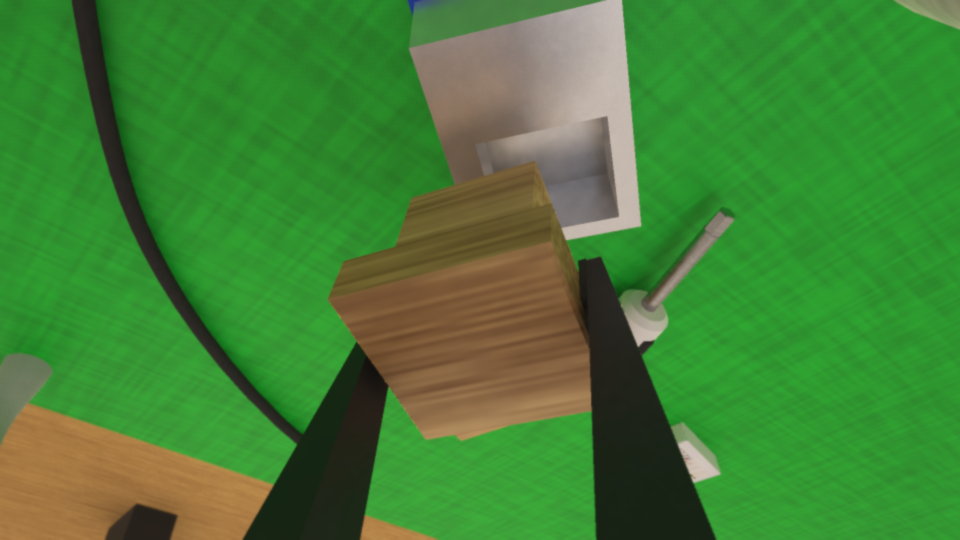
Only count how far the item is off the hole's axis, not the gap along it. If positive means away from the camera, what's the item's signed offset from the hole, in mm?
+2 mm
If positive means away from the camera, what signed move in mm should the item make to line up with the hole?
-2 mm
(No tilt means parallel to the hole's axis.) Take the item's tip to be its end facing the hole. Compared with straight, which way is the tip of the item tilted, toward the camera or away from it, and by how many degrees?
Away from the camera, 7°
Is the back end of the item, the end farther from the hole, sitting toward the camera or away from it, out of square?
Toward the camera
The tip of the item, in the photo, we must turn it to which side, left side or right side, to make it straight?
left
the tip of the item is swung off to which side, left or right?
right
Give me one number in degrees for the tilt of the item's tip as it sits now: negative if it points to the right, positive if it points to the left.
-6°
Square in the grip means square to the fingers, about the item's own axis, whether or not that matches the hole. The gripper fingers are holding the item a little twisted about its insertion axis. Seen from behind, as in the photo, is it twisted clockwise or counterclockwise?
Clockwise
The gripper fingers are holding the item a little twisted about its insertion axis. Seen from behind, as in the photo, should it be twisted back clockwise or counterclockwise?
Counterclockwise
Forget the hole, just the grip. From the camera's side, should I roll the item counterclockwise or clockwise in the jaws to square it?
counterclockwise
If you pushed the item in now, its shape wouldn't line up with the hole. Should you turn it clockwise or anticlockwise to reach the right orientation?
Turn it clockwise.
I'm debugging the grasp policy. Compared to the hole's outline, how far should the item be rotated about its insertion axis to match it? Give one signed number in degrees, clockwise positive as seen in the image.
9°
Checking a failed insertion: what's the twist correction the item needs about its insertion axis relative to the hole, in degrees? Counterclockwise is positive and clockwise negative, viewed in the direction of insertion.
-9°
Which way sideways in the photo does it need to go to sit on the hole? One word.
right
